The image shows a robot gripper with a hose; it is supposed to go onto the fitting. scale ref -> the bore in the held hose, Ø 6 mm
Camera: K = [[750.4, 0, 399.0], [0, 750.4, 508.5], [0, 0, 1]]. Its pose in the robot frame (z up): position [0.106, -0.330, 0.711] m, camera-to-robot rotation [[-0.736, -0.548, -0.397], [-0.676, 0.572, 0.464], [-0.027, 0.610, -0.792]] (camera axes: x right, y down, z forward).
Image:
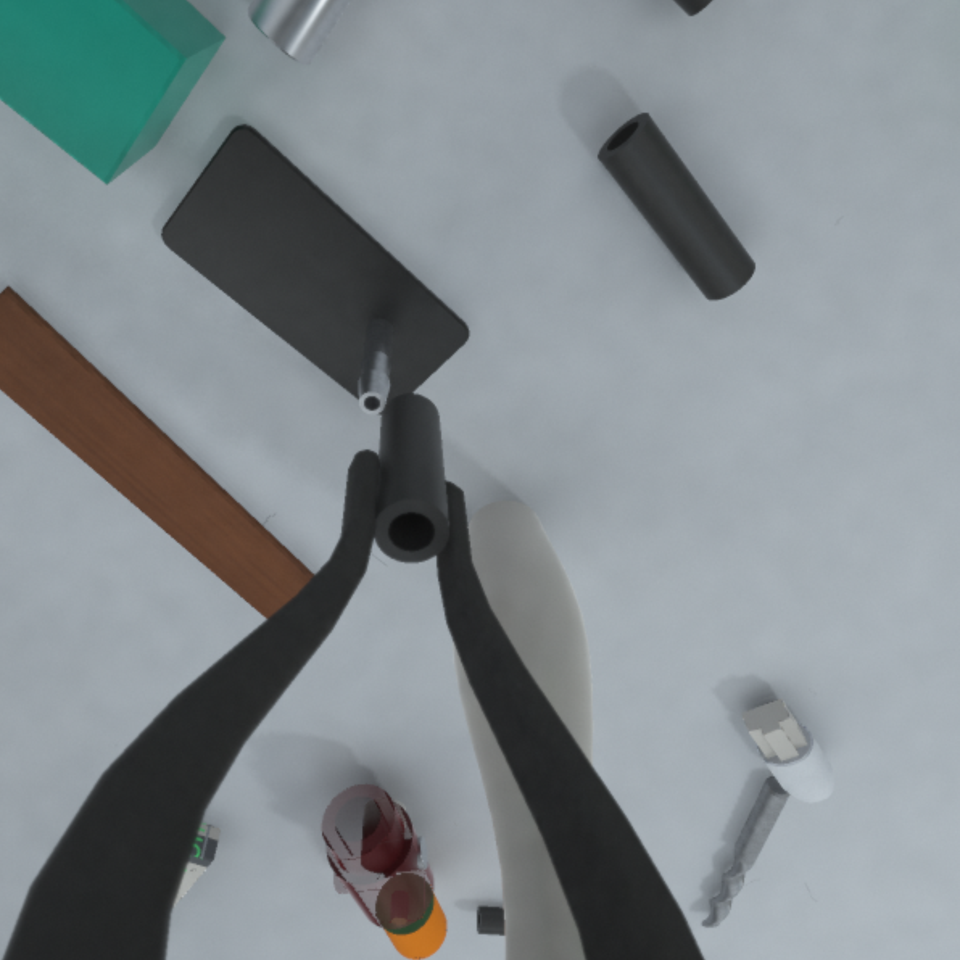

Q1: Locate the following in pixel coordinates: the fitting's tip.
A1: [372, 403]
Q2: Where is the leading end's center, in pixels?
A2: [410, 419]
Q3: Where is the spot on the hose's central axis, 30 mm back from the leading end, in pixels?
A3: [411, 516]
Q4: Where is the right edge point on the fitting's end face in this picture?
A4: [385, 404]
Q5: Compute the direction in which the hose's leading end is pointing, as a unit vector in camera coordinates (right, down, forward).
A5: [0.01, -0.52, 0.85]
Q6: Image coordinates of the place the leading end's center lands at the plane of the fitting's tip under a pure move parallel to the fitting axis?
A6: [410, 412]
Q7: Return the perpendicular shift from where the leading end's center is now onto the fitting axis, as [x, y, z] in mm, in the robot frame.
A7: [5.9, 3.1, 0.0]
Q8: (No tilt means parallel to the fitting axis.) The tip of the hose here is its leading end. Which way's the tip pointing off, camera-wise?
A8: Away from the camera.
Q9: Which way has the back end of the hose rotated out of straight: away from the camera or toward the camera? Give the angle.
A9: Toward the camera, 6.0°
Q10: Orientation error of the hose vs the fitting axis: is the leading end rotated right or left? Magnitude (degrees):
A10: left, 0.6 degrees
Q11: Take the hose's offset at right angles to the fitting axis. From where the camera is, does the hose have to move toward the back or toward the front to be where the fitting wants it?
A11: front
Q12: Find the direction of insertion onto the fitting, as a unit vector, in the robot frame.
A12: [0.00, 0.00, -1.00]
